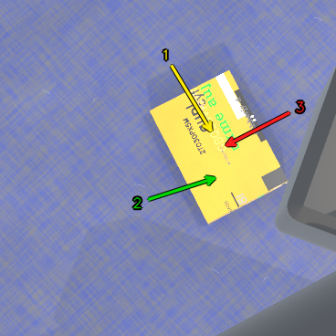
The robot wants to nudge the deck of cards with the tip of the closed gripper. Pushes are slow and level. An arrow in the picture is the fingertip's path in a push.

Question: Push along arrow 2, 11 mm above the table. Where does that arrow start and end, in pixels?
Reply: From (149, 199) to (214, 178)

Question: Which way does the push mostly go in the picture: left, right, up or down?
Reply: right

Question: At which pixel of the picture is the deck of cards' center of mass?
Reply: (218, 147)

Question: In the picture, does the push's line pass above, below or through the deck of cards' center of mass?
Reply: Below it

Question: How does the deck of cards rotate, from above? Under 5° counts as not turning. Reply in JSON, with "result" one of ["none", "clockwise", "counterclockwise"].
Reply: {"result": "counterclockwise"}
